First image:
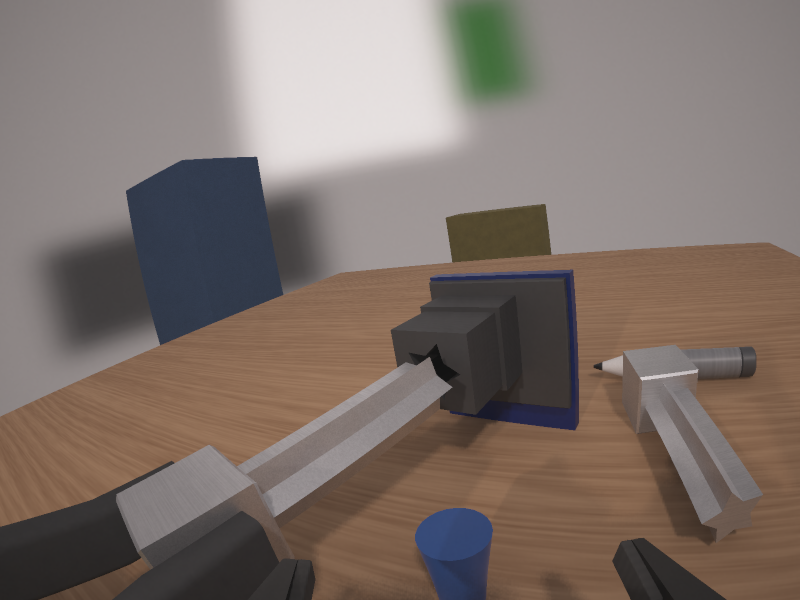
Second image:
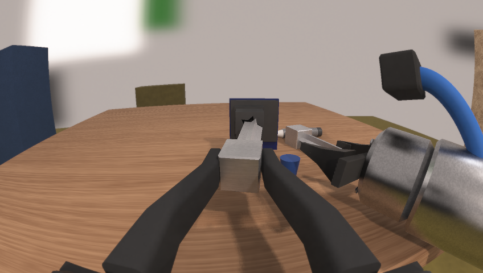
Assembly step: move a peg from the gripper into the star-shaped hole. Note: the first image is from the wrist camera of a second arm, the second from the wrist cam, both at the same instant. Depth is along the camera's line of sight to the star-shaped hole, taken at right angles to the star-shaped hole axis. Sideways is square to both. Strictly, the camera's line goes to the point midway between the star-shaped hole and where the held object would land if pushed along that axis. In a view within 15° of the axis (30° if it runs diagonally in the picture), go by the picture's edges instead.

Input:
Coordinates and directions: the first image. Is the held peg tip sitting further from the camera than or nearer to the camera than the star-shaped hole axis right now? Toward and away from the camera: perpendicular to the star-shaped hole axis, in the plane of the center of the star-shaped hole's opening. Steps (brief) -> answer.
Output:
The first image: tip at (427, 381), star-shaped hole at (432, 371)
The second image: tip at (252, 127), star-shaped hole at (249, 125)
Let g be the gap along the axis, d the offset away from the first image's camera, and s the offset downward in the first image
s ≈ 1.9 mm
In the first image it looks 3.5 mm out along the axis: 0.66 g + 0.75 d - 0.01 s = 3.5
In the second image it looks 2.9 mm across the axis (right is positive): -0.89 d + 0.46 s = 2.9
Solving: g = 7.9 mm, d = -2.3 mm
Answer: nearer

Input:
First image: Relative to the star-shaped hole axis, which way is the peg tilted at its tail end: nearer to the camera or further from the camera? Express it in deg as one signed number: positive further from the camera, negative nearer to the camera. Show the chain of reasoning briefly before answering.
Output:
If it were straight, the peg would be seen about 42° from end-on
It's seen about 51° from end-on
Its tail end leans 51 - 42 = 9° further from the camera, so its tip points nearer to the camera
Answer: +9
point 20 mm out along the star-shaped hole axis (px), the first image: (401, 395)
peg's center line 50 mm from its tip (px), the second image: (247, 144)
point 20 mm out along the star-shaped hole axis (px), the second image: (250, 129)
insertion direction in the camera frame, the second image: [0.00, -0.29, 0.96]
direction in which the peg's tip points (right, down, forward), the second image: [0.13, -0.35, 0.93]
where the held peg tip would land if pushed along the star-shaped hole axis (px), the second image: (252, 125)
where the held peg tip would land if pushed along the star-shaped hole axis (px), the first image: (439, 372)

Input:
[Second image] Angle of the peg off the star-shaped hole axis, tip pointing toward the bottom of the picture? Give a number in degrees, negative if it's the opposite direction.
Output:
-4

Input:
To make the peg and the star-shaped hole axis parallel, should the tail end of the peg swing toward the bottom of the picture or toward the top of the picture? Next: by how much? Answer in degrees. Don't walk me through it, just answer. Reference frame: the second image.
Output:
up, 4°
